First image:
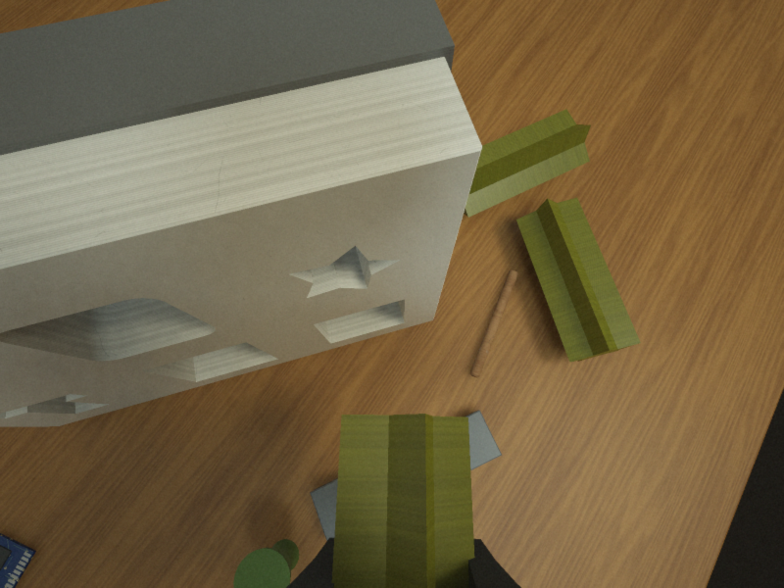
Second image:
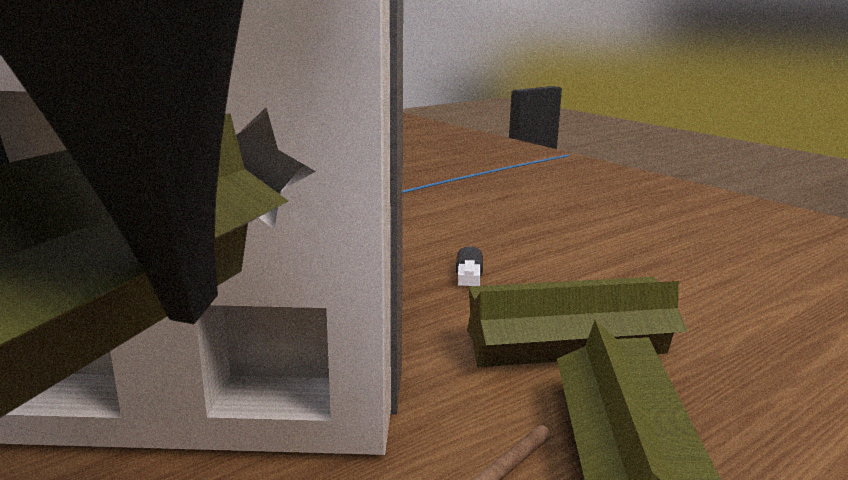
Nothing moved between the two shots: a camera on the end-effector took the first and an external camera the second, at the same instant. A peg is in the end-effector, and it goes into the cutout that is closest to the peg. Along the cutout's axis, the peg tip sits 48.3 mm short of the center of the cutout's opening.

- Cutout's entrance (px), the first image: (344, 274)
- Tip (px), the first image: (401, 416)
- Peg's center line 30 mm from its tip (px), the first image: (400, 541)
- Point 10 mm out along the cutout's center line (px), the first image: (352, 302)
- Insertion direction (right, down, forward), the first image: [-0.28, -0.92, 0.28]
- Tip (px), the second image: (213, 192)
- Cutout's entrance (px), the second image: (249, 170)
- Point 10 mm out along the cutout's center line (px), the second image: (240, 179)
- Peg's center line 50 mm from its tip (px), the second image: (16, 269)
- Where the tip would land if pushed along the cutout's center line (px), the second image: (267, 145)
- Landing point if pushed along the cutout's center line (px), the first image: (358, 261)
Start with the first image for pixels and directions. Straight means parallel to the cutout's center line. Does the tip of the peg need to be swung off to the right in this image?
No.
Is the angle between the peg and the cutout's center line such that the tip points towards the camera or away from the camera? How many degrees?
Away, 1 deg
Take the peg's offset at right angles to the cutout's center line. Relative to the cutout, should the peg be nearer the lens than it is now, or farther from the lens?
Farther
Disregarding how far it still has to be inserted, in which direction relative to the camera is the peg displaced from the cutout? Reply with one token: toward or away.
toward
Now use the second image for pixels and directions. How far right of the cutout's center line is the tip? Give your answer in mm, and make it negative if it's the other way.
6
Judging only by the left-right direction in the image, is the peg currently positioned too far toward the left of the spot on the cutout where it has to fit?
No
